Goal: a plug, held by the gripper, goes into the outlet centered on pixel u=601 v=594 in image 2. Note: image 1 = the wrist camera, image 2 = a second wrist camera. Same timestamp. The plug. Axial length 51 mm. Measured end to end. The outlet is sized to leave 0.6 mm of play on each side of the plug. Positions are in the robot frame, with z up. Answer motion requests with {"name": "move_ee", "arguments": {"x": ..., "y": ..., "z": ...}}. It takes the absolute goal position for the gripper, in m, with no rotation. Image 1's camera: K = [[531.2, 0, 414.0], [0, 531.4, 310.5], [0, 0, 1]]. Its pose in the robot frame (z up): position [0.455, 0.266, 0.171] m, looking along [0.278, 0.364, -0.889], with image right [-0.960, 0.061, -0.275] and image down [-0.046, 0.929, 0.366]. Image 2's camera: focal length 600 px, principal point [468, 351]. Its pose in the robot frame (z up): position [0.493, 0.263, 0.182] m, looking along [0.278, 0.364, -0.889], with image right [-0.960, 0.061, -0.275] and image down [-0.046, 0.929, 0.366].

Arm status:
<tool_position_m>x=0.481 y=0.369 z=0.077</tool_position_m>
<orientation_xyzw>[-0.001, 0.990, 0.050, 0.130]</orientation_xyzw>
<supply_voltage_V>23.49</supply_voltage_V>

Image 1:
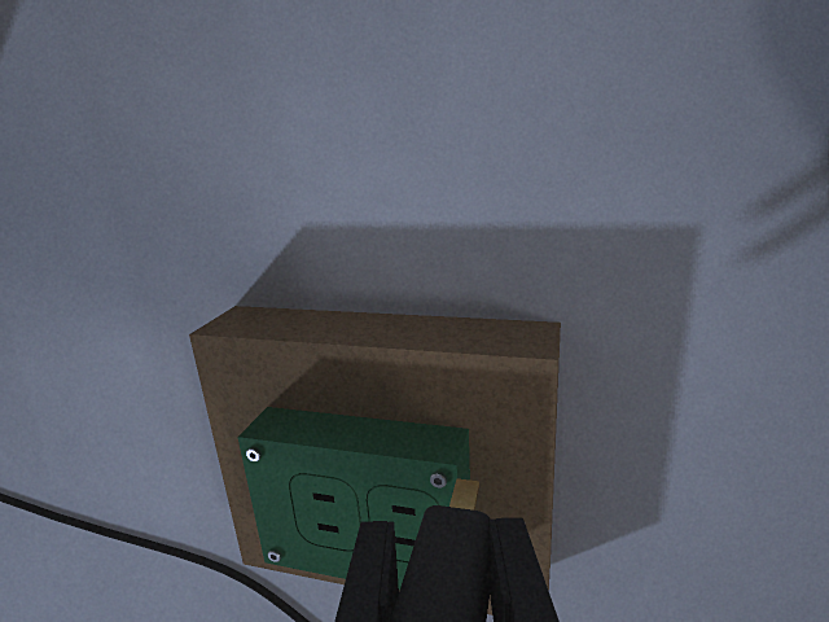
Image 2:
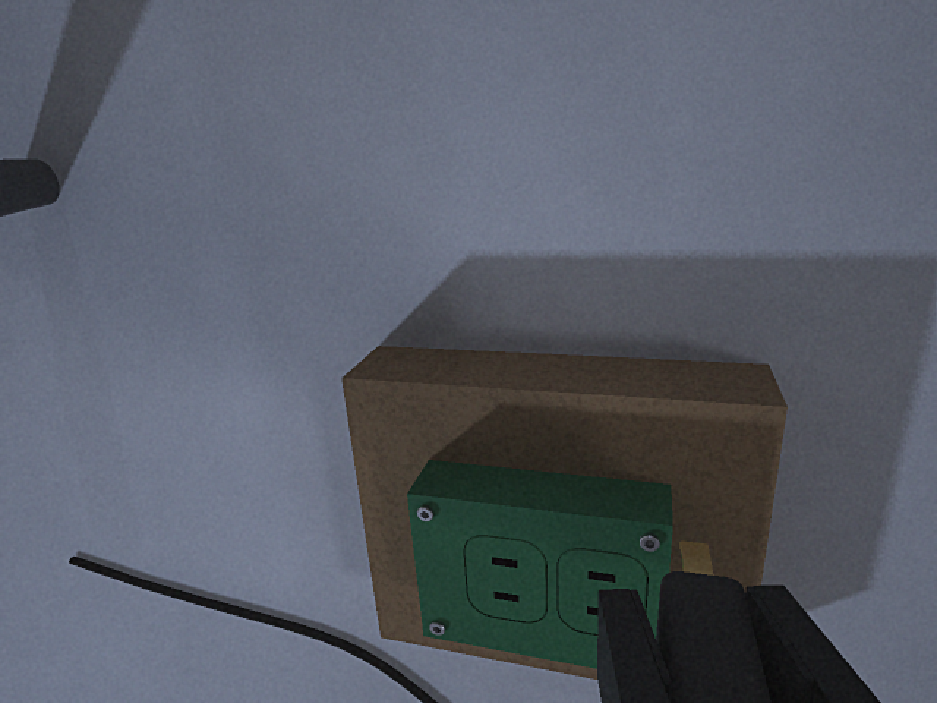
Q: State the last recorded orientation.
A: [-0.001, 0.990, 0.050, 0.130]

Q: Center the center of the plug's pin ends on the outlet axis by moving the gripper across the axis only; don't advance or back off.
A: {"name": "move_ee", "arguments": {"x": 0.503, "y": 0.389, "z": 0.077}}
